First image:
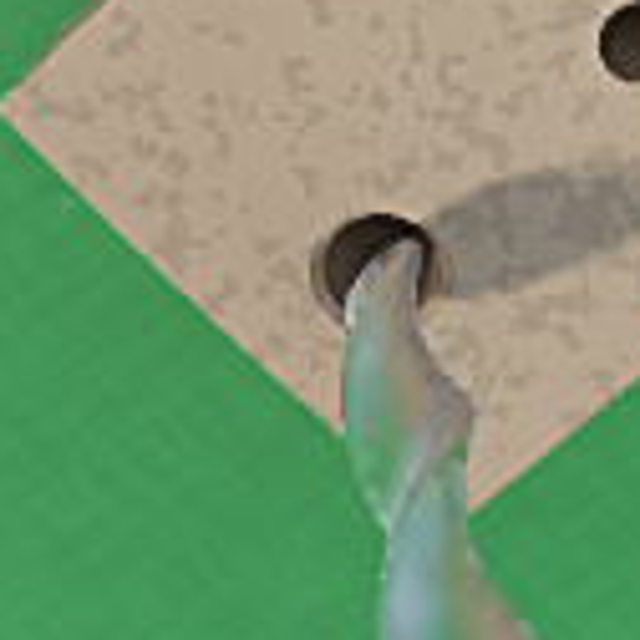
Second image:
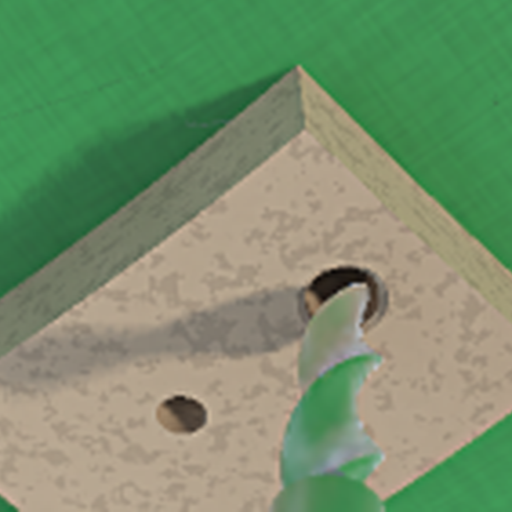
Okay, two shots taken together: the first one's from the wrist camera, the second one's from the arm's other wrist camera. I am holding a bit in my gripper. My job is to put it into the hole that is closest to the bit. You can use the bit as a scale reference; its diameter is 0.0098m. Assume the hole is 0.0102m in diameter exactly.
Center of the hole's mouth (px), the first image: [381, 273]
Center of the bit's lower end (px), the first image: [382, 285]
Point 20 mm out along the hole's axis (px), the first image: [383, 384]
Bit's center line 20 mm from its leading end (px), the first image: [413, 437]
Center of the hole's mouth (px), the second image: [343, 302]
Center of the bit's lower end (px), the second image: [343, 311]
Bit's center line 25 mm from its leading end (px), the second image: [338, 387]
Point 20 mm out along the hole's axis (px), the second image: [354, 382]
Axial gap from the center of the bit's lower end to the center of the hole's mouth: 2 mm
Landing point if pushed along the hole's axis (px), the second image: [342, 302]
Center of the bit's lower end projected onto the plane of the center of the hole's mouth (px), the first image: [382, 272]
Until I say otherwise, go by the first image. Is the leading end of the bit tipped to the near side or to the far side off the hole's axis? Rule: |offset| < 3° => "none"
Near side
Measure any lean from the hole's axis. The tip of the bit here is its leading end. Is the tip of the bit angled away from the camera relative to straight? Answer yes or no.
no
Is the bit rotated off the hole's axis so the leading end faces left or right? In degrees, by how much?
6° left
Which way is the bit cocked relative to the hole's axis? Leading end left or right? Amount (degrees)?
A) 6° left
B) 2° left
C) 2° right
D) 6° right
A
